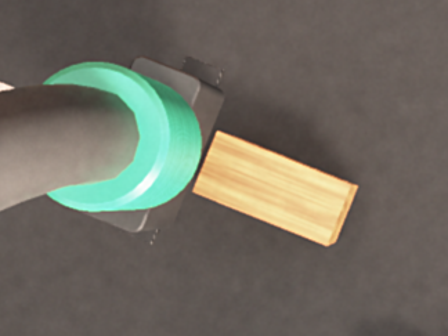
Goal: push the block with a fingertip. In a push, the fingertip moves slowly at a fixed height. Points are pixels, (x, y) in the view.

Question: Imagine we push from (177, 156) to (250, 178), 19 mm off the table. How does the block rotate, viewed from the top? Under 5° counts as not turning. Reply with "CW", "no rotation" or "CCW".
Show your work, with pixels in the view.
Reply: In the view, it goes mostly right.
The center of mass is at (278, 188).
The push's line passes through the center of mass.
Pushing right, through the center of mass, slides it with almost no turn.
Answer: no rotation
